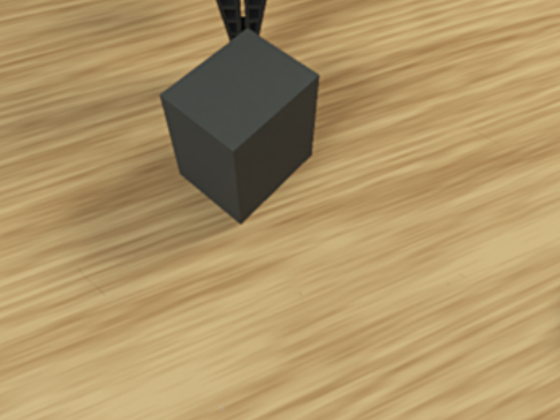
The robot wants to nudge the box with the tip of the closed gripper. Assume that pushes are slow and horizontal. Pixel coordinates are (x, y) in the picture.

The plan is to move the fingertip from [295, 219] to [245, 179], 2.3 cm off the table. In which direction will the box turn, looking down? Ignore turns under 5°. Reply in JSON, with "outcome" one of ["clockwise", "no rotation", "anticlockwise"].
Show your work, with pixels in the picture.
In the picture, it goes mostly left.
The center of mass is at [244, 128]. Projected to the push's height, it's at [245, 145].
The push's line passes below the center of mass.
Pushing left, below the center of mass, turns it clockwise.
Answer: {"outcome": "clockwise"}
